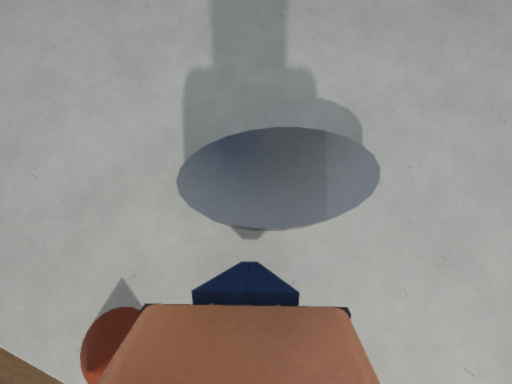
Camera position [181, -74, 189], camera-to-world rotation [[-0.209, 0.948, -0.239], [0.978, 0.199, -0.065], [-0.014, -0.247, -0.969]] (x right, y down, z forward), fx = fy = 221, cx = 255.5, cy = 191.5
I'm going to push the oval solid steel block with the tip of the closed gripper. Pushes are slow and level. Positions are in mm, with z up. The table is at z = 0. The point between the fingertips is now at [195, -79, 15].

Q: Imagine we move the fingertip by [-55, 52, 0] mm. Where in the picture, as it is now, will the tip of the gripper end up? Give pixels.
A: [329, 208]

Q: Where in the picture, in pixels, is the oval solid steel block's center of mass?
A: [276, 180]

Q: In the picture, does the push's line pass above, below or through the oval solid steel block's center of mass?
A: Below it

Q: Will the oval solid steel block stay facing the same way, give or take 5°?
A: No
